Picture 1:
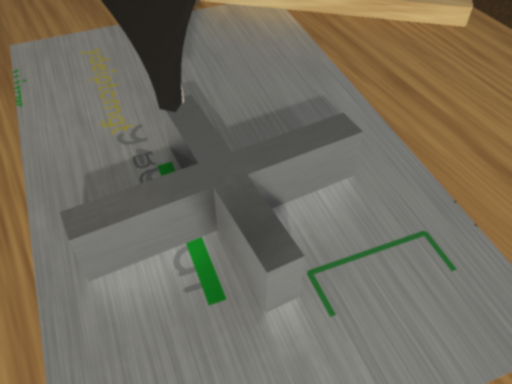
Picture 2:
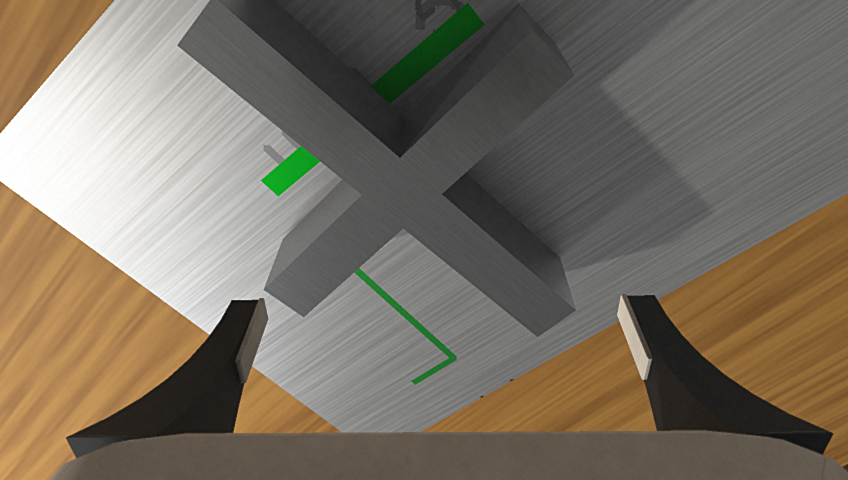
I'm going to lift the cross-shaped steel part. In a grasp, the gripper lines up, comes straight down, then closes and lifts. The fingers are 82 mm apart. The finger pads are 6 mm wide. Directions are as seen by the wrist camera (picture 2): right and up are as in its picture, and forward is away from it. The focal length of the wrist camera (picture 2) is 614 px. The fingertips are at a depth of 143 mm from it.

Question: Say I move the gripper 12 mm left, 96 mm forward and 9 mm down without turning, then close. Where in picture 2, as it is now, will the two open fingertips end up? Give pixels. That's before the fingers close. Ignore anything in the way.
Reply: (299, 302) and (509, 300)

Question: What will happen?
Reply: A finger hits the cross-shaped steel part on the way in.

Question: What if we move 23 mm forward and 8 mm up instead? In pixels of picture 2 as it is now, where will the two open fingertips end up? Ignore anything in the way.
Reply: (288, 267) and (591, 263)

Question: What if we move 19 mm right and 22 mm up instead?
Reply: (347, 215) and (700, 209)

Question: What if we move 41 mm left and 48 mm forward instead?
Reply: (175, 291) and (437, 287)

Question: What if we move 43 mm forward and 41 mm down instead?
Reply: (302, 425) and (573, 424)

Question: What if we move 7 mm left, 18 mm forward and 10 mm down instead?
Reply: (256, 339) and (568, 336)

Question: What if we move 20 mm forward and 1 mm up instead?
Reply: (285, 294) and (594, 290)

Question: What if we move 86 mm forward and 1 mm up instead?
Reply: (325, 281) and (545, 278)

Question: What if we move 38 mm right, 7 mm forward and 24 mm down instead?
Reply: (427, 401) and (765, 399)
